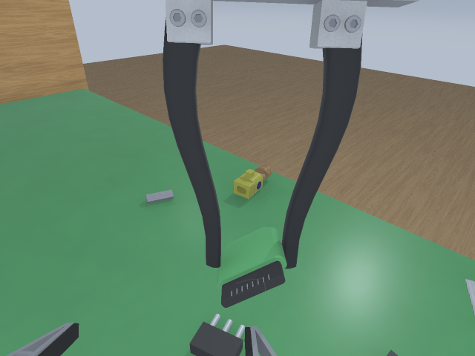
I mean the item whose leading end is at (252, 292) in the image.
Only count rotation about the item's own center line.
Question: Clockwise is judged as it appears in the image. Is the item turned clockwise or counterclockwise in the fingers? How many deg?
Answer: counterclockwise, 30°
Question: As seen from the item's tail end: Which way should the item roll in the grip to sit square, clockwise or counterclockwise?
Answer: counterclockwise
